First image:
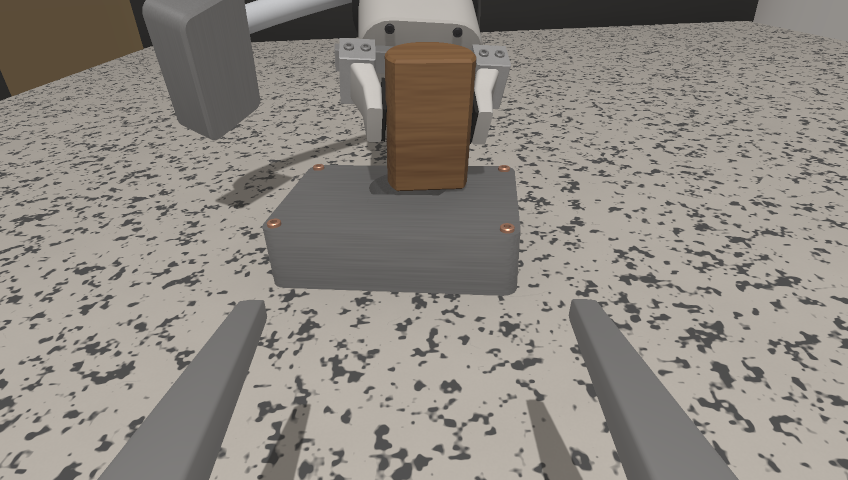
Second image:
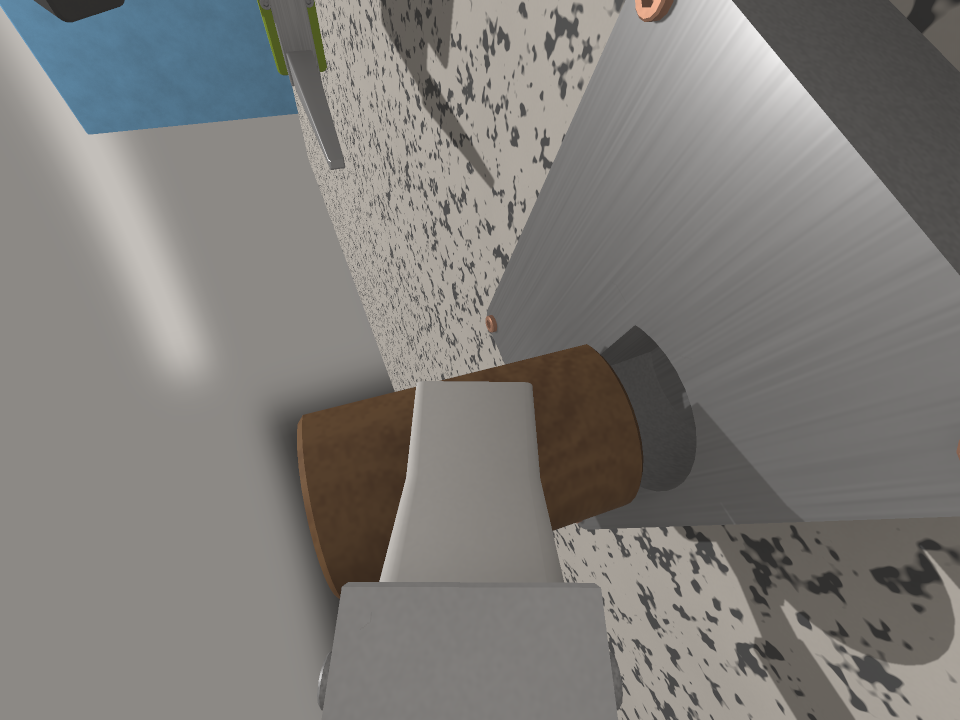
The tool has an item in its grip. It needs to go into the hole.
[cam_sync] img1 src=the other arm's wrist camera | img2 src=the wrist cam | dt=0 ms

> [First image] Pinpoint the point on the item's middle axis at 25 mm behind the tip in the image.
(428, 132)

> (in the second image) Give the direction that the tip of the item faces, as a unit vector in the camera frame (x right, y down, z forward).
[0.95, -0.23, 0.23]

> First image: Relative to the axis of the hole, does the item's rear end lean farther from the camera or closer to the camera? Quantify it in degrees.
5.5° closer

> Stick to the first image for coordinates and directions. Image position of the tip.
(427, 180)

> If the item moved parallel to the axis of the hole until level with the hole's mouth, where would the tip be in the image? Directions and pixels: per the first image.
(427, 185)

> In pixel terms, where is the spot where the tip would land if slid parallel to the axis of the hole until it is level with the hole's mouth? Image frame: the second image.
(603, 416)

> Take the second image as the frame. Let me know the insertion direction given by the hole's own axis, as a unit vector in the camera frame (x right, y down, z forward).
[0.91, -0.28, 0.32]

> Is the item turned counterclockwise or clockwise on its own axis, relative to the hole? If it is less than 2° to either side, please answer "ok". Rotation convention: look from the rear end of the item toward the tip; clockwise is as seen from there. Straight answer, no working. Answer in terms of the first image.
Counterclockwise

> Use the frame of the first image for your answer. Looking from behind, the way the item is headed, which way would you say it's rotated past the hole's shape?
Counterclockwise.

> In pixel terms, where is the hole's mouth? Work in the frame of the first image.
(408, 185)

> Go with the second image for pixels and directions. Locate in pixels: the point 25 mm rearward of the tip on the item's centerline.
(493, 449)

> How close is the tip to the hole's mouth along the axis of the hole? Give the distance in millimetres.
3 mm

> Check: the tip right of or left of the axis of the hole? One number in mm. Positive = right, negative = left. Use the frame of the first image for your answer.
9

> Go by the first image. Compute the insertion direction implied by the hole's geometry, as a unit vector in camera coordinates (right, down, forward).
[0.04, 0.87, 0.49]

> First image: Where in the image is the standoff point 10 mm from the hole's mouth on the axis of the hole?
(407, 166)

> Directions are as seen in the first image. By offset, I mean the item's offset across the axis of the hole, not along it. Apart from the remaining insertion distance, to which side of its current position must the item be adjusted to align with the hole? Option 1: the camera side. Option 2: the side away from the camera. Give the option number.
2

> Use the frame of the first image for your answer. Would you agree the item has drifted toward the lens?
Yes

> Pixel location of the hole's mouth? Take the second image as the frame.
(621, 402)

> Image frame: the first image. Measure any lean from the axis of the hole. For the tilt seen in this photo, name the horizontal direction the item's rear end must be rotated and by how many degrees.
Left, 3.2°

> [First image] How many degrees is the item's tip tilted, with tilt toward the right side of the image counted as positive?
-3.2°

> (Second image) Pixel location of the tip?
(593, 419)

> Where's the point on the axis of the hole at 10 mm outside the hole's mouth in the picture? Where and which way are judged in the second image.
(582, 417)

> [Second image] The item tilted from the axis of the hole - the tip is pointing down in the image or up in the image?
Down

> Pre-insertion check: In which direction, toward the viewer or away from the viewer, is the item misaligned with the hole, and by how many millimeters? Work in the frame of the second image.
Away from the viewer, 9 mm

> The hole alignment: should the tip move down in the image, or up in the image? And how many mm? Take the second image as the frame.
1 mm up

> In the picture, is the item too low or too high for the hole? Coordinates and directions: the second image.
It's too low in the picture.
